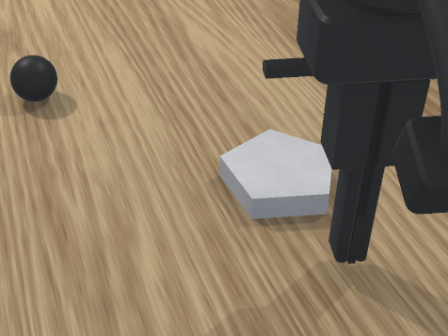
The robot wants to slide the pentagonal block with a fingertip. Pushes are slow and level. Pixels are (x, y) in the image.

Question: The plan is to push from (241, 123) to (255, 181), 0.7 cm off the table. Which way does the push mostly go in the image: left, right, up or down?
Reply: down

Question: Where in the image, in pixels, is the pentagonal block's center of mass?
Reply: (279, 173)

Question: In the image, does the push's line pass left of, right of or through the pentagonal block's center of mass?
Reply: Left of it

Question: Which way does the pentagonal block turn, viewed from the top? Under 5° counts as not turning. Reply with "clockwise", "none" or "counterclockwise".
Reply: counterclockwise
